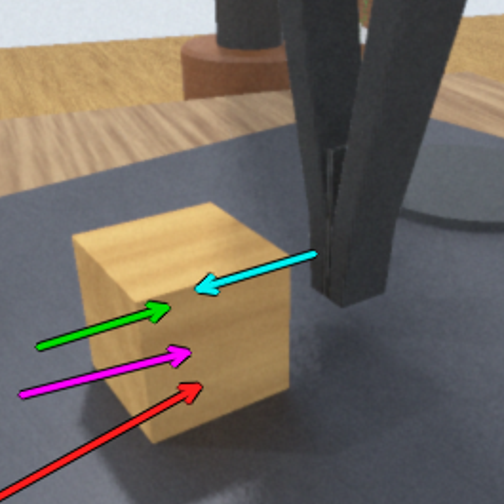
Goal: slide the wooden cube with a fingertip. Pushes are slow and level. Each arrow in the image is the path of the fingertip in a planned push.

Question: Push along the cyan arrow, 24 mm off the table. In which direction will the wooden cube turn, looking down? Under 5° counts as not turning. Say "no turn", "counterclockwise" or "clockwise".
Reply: no turn
